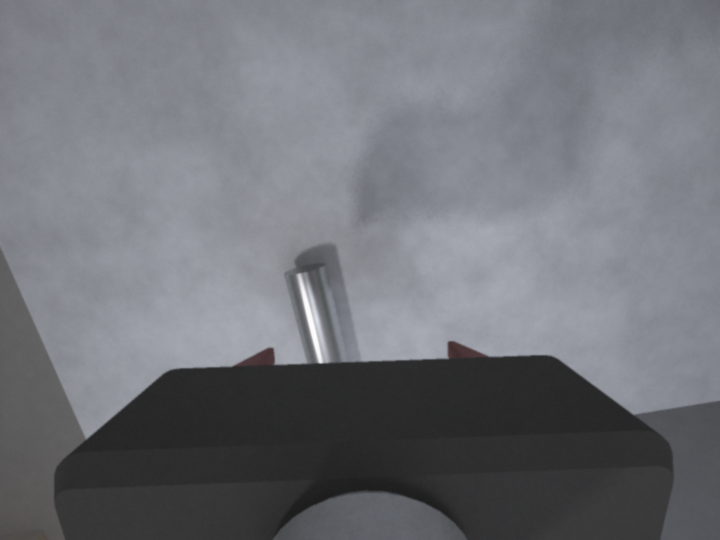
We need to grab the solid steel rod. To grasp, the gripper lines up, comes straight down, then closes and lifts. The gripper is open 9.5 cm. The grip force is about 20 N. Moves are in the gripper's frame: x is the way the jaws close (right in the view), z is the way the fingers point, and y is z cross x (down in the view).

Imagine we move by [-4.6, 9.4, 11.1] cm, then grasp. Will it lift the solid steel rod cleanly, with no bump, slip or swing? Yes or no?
No

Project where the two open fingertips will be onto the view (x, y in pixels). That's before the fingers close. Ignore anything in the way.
[268, 387] and [363, 383]
